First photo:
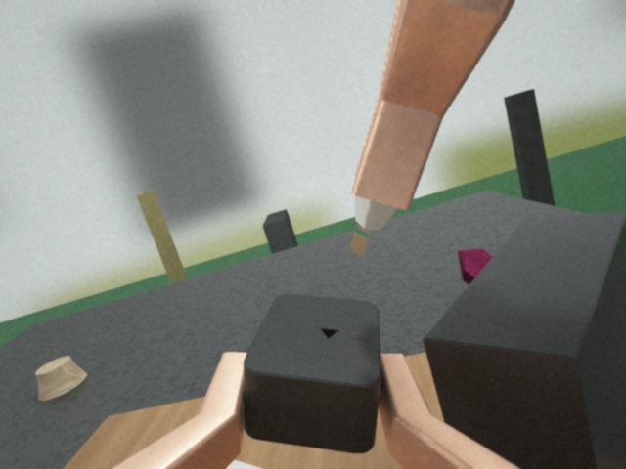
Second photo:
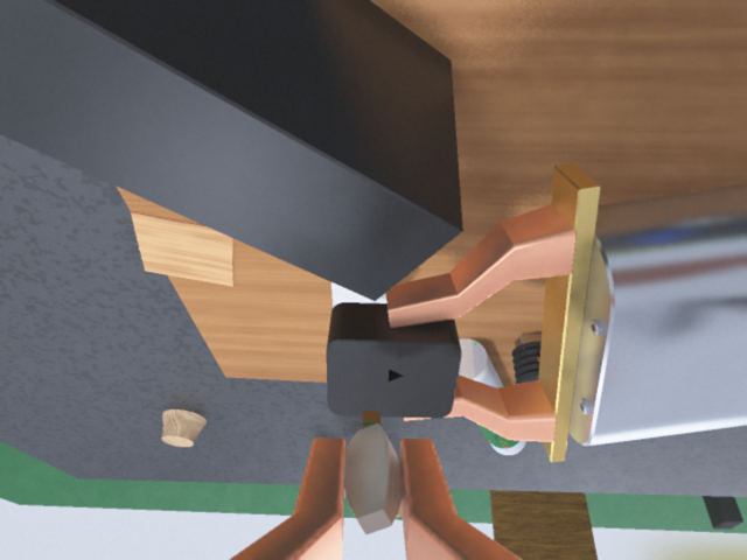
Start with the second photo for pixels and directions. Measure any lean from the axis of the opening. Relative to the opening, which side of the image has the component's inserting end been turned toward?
Left
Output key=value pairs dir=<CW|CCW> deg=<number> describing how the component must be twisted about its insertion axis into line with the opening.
dir=CW deg=25
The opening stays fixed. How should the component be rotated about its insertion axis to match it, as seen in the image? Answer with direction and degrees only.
clockwise 25 degrees
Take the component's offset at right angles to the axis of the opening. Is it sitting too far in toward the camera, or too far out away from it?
Too far in toward the camera
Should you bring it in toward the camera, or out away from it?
Out away from it
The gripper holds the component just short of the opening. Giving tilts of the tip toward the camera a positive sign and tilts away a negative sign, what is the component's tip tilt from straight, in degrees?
-13°
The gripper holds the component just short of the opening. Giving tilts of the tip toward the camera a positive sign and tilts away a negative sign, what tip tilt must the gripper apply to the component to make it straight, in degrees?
+13°
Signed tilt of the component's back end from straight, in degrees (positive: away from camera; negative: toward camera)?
-13°
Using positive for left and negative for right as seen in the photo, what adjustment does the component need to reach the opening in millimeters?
-7 mm
